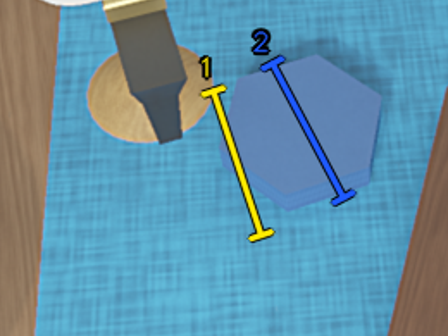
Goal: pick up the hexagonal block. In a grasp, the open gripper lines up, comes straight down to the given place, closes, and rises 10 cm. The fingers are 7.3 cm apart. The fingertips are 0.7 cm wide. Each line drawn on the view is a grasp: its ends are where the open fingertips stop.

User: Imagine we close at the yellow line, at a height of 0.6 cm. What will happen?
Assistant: It slips out as the fingers close.
